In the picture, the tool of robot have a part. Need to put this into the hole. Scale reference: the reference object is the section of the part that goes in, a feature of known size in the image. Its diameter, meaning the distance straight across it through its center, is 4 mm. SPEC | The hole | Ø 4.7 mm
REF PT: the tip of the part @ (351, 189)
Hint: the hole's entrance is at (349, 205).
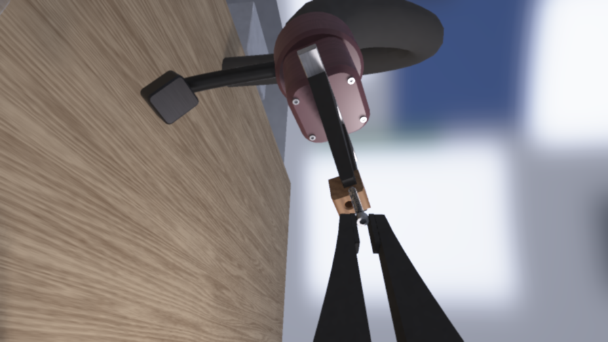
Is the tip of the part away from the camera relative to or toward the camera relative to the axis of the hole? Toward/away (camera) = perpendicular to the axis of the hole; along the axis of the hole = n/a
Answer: Toward
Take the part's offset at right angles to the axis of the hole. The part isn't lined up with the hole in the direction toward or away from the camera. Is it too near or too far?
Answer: Too near
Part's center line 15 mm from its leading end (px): (358, 207)
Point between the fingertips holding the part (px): (361, 218)
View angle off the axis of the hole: 40 deg
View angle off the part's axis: 37 deg
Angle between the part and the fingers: 6 deg
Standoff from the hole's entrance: 0.2 mm
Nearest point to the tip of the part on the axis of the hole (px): (349, 205)
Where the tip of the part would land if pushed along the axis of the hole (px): (351, 189)
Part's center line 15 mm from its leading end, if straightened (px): (356, 208)
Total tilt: 3 deg
